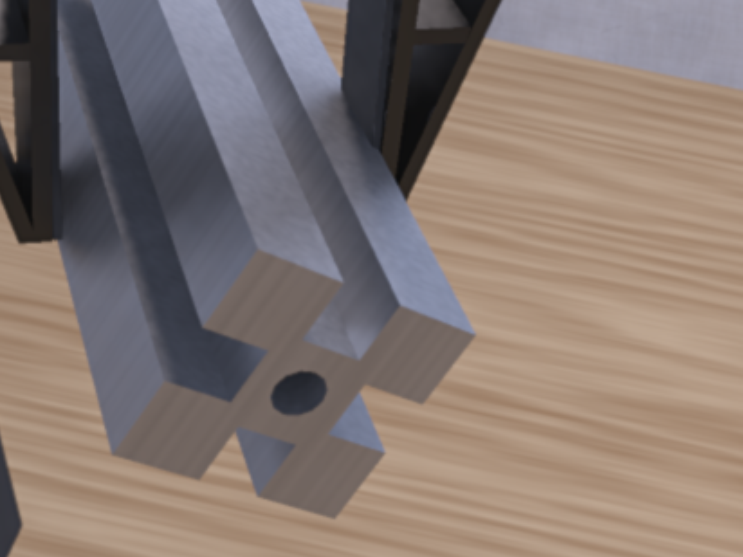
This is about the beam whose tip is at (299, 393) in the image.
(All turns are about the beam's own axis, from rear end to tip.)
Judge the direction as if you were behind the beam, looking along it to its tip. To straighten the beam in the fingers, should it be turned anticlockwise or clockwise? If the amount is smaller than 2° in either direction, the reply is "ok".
Clockwise
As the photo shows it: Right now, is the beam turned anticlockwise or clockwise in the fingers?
Clockwise
